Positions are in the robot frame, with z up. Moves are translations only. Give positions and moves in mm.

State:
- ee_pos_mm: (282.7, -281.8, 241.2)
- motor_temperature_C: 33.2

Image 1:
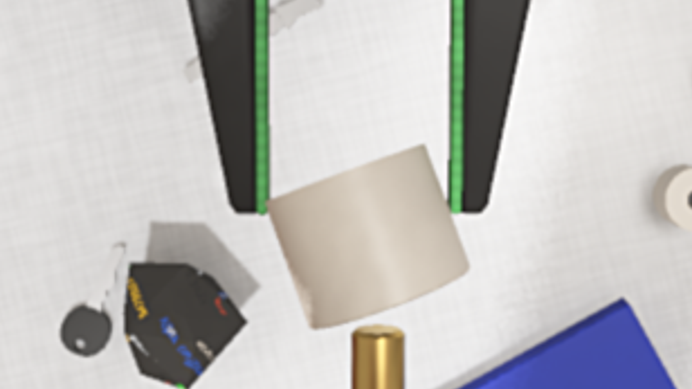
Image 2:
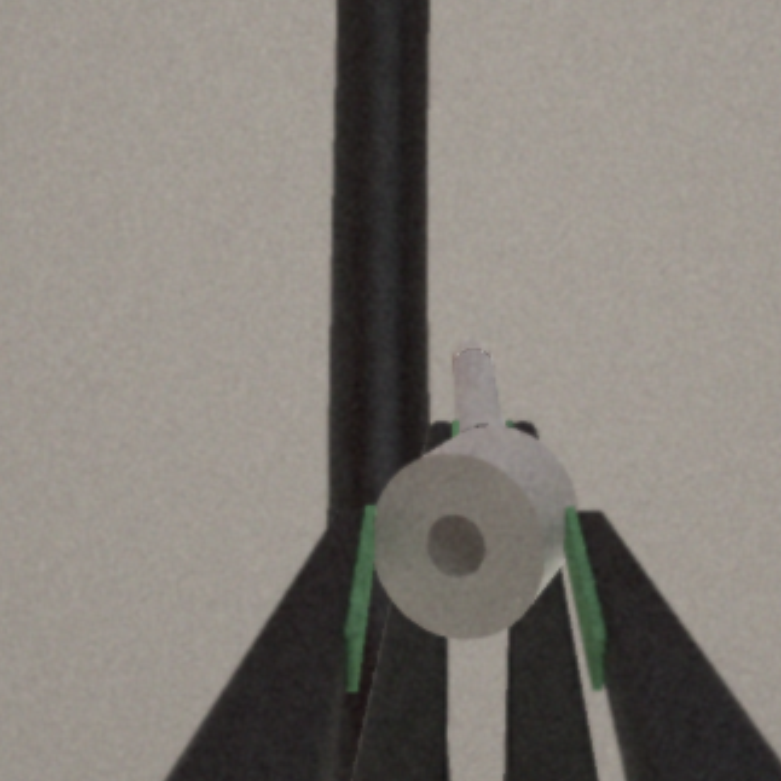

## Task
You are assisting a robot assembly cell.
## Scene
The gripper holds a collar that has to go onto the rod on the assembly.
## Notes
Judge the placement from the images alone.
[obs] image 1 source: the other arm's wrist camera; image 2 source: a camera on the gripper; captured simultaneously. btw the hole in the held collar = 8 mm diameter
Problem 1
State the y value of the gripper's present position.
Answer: -281.8
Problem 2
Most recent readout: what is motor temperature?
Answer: 33.2 C
